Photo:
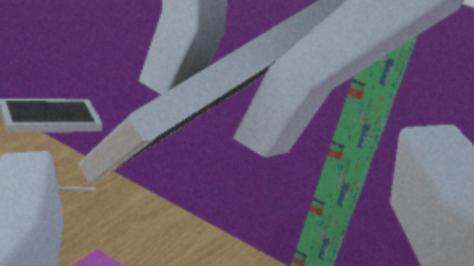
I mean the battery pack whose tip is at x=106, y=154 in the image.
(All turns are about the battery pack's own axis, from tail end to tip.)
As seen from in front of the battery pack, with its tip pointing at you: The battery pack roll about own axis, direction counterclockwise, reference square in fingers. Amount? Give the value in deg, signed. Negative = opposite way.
-30.0
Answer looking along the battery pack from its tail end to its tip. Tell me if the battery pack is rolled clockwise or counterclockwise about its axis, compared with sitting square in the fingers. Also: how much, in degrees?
30.0° counterclockwise
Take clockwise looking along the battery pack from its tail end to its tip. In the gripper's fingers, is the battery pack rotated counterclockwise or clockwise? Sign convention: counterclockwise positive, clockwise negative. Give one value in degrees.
30.0
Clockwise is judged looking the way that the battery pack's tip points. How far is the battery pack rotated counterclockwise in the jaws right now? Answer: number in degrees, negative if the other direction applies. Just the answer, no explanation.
30.0
